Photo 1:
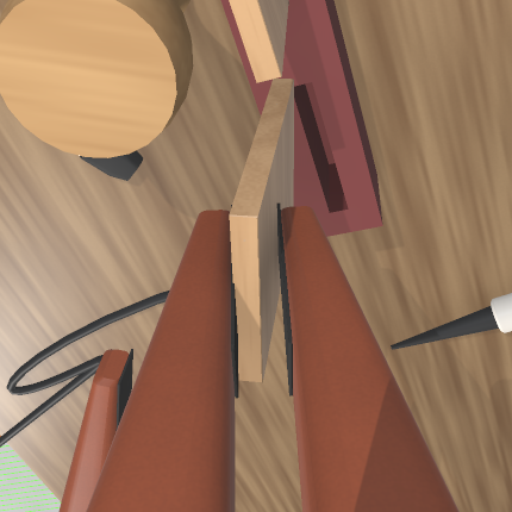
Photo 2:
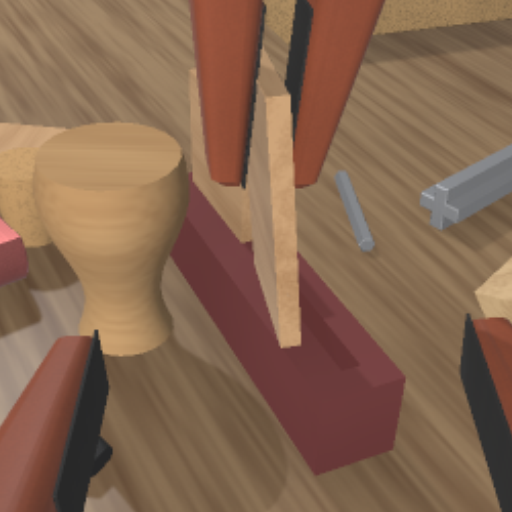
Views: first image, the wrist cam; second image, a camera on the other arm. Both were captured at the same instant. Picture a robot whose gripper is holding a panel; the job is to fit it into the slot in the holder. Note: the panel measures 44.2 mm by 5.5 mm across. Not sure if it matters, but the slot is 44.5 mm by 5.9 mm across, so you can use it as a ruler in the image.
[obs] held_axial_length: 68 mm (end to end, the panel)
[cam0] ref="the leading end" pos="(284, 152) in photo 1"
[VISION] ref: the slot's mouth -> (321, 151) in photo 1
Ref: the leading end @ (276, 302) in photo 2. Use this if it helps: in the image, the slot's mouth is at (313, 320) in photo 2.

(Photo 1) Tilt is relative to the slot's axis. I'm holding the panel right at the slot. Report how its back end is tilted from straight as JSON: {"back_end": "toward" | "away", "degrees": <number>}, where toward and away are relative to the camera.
{"back_end": "toward", "degrees": 5}
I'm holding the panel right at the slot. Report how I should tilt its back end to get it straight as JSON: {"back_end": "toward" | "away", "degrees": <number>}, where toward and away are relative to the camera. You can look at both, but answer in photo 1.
{"back_end": "away", "degrees": 5}
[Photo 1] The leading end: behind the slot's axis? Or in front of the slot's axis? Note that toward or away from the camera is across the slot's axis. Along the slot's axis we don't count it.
In front
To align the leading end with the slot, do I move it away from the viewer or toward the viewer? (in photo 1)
Away
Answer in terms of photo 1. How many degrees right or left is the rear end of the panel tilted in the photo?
4° left.
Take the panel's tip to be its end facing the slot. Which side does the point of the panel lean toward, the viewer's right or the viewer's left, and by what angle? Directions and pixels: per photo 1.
The viewer's right, 4°
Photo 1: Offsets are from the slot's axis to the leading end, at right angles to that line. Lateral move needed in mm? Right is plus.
10.6 mm
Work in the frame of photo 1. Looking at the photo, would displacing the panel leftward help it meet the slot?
No
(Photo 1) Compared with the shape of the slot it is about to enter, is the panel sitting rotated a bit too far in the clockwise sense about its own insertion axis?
Yes
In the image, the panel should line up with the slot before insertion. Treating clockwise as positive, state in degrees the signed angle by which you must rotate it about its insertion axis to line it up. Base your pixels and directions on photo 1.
-15°
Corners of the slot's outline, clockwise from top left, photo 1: (290, 87), (312, 82), (348, 209), (329, 213)
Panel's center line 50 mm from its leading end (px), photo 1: (259, 255)
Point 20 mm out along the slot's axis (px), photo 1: (321, 192)
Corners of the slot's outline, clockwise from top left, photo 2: (271, 281), (288, 276), (360, 365), (341, 370)
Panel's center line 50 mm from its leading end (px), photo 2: (265, 135)
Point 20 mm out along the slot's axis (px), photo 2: (318, 263)
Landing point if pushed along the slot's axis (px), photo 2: (275, 317)
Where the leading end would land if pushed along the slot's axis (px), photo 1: (284, 142)
